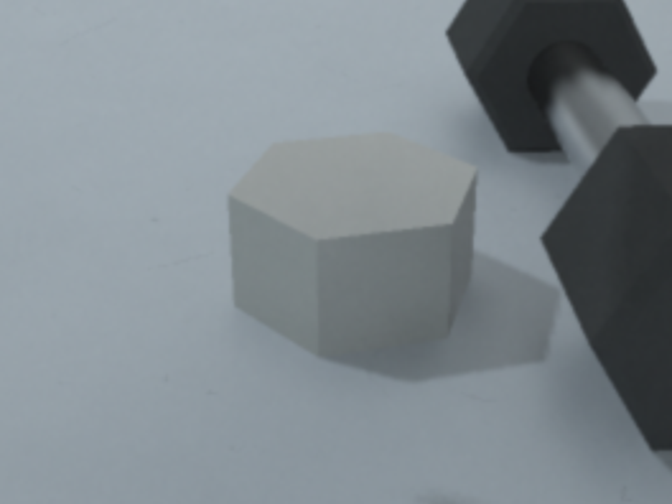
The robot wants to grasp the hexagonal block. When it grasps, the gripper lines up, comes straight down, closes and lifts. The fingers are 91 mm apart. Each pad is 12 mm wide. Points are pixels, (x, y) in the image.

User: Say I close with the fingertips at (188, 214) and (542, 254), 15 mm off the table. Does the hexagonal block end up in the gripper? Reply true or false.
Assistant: true
